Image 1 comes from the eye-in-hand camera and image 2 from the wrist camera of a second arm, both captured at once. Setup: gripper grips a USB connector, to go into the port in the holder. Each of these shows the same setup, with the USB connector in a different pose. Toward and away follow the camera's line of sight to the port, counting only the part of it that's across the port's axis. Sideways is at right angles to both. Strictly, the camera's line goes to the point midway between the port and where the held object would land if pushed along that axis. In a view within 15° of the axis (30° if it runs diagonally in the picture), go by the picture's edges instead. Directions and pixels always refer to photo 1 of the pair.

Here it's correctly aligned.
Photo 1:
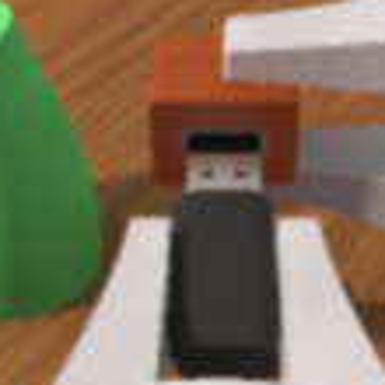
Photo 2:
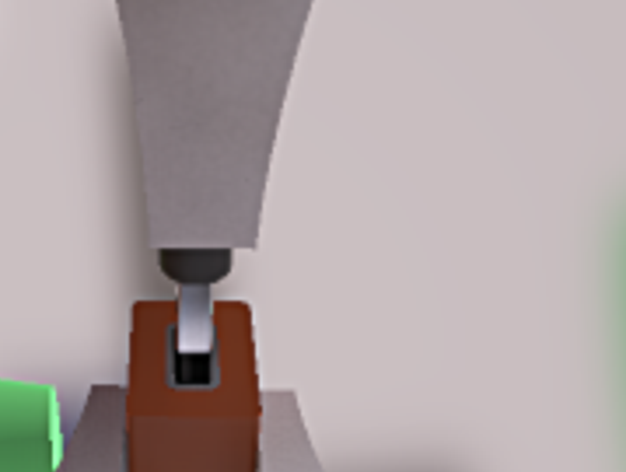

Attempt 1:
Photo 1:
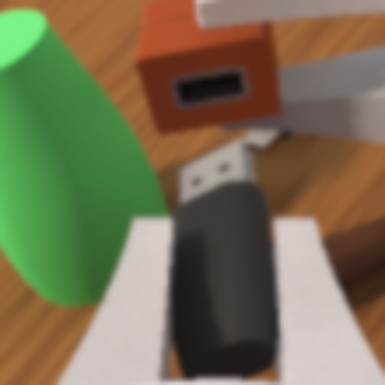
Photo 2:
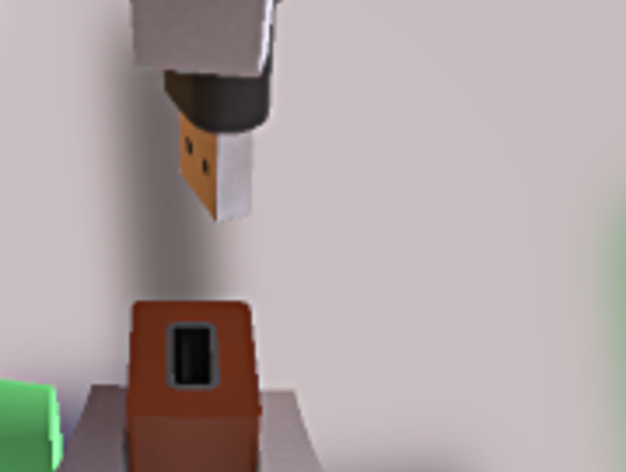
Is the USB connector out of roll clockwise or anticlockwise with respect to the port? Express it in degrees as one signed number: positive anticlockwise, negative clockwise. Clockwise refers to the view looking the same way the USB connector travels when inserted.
20
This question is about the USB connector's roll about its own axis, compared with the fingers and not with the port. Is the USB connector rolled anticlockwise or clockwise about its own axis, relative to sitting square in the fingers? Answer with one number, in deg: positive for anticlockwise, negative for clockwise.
32
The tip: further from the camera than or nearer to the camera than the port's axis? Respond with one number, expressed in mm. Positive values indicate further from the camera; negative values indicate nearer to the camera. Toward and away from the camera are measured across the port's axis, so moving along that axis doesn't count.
-2.5
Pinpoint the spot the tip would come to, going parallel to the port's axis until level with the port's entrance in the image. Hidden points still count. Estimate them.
(217, 77)

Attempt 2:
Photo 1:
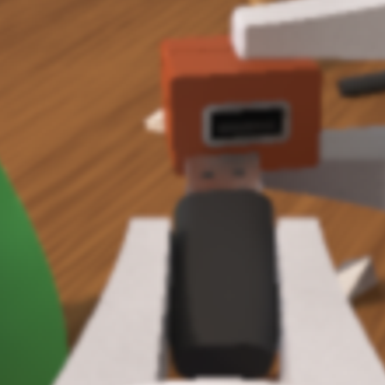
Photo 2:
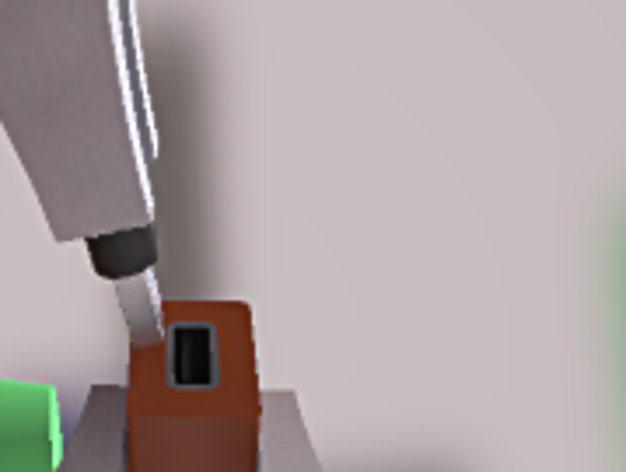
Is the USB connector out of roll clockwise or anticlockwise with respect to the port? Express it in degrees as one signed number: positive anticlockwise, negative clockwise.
5
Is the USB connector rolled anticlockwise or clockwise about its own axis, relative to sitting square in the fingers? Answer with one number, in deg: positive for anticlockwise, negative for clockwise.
5
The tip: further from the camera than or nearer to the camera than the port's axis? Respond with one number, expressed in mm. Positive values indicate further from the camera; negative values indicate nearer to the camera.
4.7
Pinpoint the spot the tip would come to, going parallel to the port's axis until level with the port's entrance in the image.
(222, 160)
